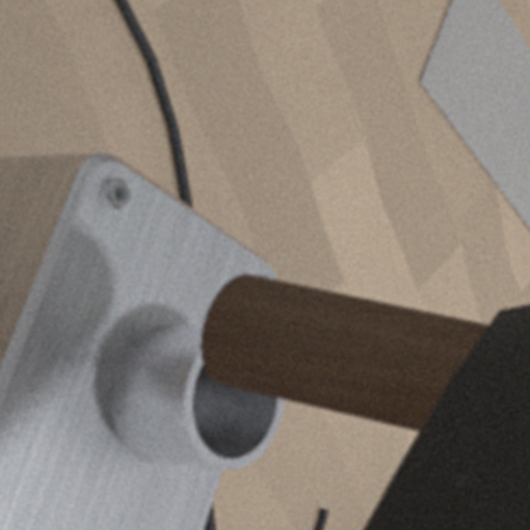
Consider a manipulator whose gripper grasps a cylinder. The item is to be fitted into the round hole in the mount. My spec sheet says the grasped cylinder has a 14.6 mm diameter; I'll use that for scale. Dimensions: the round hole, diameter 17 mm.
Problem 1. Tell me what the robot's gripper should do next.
Tilt the cylinder's tail end 9° up in the image and 8° towards the camera, pivoting on its tip. Move the cylinder 0.009 m down in the image and 0.013 m away from the camera. Then push it straight in.
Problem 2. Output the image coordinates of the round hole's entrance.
(237, 398)
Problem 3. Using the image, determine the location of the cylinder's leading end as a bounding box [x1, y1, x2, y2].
[200, 273, 272, 385]
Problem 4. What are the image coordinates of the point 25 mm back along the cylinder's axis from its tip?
(411, 368)
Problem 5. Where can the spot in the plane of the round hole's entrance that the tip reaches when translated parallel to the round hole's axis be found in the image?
(175, 327)
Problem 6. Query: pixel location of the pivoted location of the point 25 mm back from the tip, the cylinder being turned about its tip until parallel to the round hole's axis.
(402, 335)
